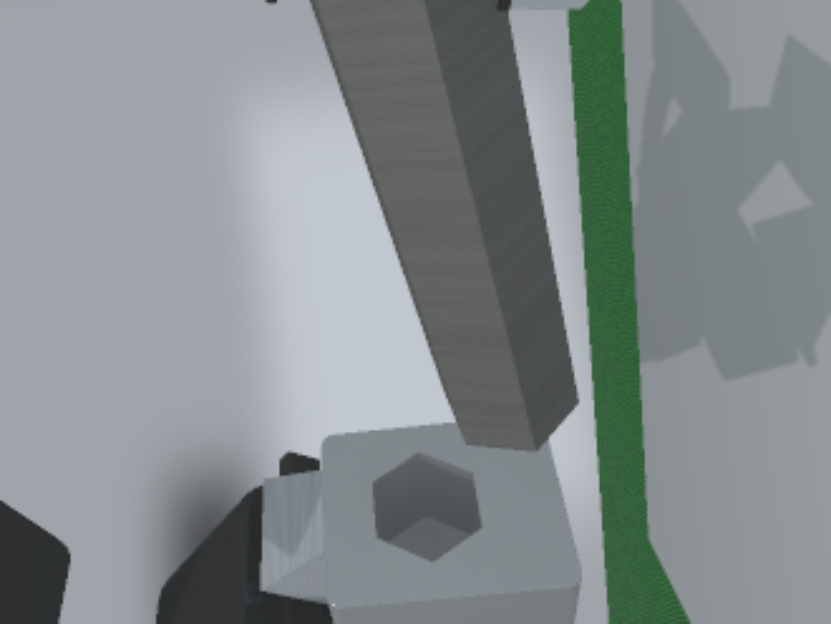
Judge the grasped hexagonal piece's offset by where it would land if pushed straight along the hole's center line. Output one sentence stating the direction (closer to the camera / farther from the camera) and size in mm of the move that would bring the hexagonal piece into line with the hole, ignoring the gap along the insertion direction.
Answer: Move it 1 mm closer to the camera.
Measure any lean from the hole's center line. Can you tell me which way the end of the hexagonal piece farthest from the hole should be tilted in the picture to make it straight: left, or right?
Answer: Right
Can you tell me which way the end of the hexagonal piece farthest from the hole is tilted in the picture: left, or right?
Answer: Left
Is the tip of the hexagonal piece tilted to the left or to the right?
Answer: The tip is tilted to the right.
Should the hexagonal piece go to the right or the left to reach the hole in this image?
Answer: The left
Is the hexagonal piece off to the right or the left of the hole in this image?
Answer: The right
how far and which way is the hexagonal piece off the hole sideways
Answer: 13 mm right
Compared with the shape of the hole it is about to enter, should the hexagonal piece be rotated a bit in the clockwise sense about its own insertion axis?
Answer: Yes
